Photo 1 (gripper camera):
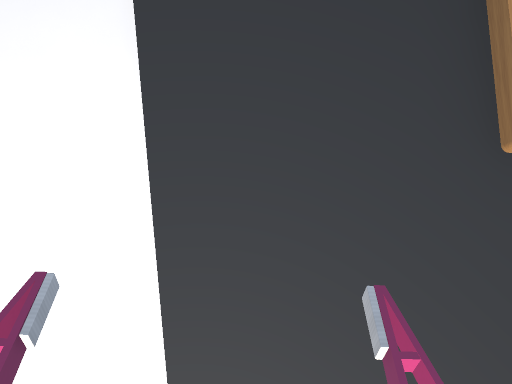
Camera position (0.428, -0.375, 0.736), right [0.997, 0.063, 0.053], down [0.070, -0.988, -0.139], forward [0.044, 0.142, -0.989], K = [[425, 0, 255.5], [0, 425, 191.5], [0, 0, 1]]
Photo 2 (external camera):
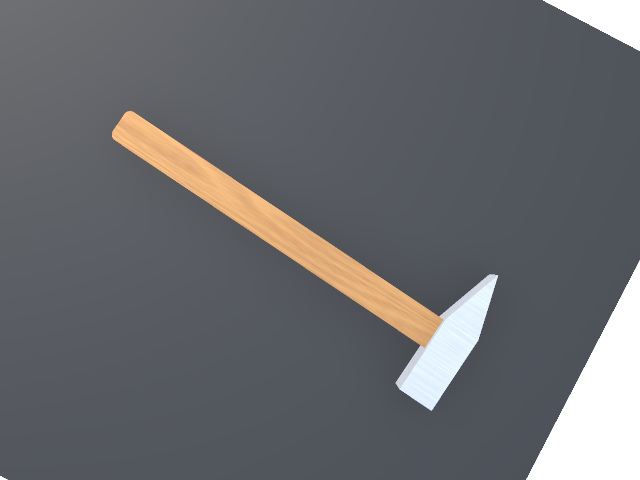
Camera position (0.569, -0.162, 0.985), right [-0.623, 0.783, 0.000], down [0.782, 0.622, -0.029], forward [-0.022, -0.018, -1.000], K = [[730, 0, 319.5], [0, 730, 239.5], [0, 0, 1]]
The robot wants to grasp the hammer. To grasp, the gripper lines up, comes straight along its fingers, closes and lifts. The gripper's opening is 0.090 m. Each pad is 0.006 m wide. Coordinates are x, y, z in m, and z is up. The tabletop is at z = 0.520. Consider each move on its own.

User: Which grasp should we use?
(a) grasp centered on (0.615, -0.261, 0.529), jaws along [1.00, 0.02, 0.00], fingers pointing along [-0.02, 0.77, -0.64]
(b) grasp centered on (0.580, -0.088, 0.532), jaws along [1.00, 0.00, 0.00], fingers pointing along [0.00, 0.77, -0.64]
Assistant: (b)

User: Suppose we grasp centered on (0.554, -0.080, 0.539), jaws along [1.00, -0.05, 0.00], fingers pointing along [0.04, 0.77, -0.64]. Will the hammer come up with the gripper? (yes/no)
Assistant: no
